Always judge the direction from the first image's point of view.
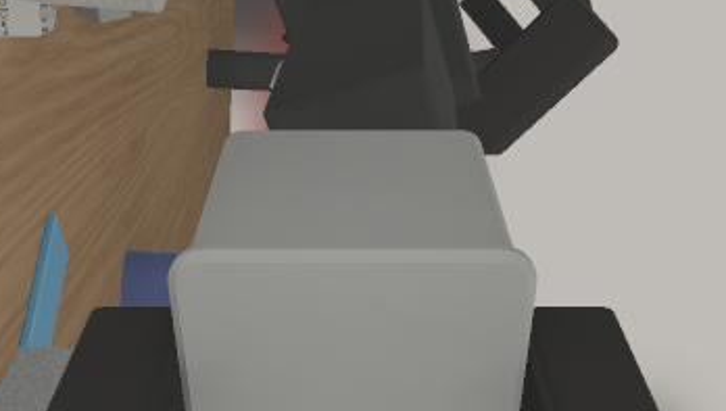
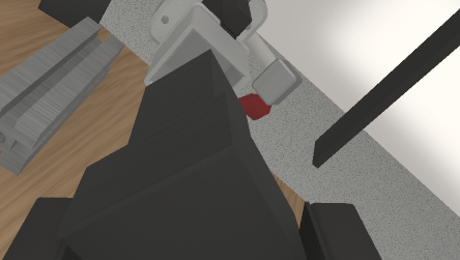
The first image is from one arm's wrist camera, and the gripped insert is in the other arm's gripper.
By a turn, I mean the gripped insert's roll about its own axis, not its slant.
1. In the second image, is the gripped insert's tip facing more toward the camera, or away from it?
Away

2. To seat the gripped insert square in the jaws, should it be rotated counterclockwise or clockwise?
Counterclockwise
